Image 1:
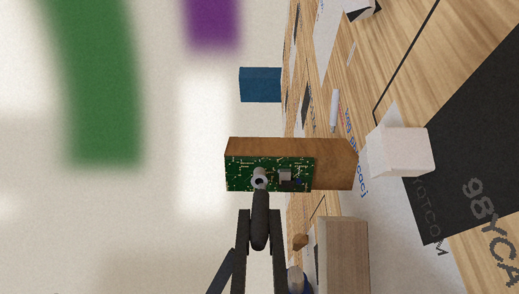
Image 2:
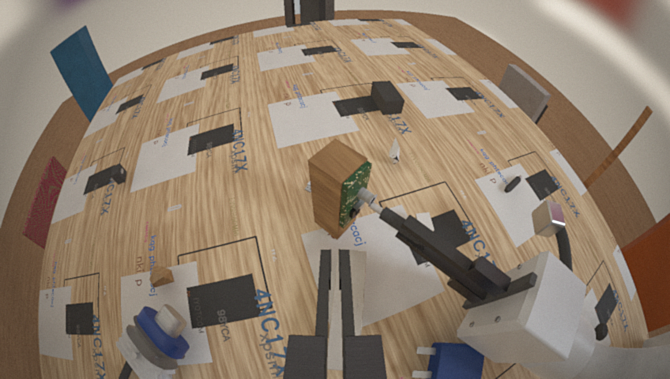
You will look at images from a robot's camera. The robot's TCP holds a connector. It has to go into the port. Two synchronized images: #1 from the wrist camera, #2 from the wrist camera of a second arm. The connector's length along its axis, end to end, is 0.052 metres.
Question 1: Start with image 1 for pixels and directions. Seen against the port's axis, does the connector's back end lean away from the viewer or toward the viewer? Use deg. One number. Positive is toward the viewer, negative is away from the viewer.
+1

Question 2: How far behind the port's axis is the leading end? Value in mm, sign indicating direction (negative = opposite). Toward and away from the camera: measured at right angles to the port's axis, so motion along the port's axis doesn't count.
+3

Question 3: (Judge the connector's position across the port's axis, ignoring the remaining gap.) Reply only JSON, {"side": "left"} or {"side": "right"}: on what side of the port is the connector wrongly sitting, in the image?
{"side": "right"}

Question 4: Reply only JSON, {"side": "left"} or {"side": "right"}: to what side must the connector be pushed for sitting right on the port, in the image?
{"side": "left"}

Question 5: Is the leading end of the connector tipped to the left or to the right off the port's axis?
Right

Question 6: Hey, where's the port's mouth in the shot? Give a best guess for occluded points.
[259, 181]

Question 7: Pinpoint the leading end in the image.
[261, 185]

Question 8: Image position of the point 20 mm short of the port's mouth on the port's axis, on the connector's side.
[258, 200]

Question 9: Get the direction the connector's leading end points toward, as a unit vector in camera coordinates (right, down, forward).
[0.04, -0.43, 0.90]

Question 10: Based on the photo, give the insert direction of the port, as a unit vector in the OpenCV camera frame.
[0.02, -0.45, 0.89]

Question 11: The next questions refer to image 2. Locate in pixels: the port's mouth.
[372, 200]

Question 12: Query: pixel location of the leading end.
[370, 204]

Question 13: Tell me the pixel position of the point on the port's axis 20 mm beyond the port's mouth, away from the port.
[393, 215]

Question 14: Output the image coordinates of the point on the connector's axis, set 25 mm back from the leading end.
[398, 222]

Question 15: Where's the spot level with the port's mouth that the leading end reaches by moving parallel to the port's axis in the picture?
[370, 204]

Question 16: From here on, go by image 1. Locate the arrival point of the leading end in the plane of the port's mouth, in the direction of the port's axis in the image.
[261, 185]

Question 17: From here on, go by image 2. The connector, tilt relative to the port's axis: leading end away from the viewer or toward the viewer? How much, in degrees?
Away, 1°

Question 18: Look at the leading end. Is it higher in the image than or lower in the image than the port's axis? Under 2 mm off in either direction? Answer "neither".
Lower

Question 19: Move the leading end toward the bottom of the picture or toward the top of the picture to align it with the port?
Up
